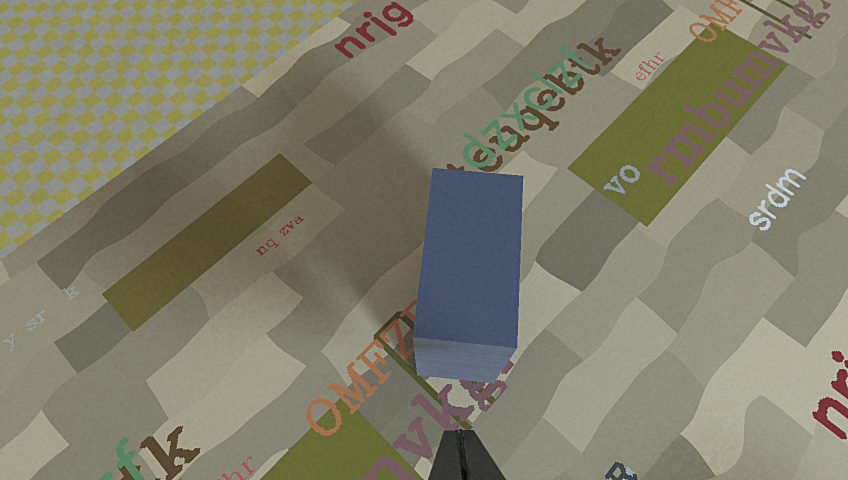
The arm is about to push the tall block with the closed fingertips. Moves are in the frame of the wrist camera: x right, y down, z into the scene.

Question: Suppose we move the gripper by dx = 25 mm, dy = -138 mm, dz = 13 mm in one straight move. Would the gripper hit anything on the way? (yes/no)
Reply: yes

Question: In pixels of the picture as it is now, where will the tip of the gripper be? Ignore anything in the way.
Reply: (525, 53)

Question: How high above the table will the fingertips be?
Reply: 94 mm

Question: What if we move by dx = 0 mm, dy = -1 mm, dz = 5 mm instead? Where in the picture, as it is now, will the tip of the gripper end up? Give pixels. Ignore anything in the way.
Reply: (457, 443)

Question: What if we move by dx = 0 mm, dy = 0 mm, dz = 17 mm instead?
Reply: (455, 433)
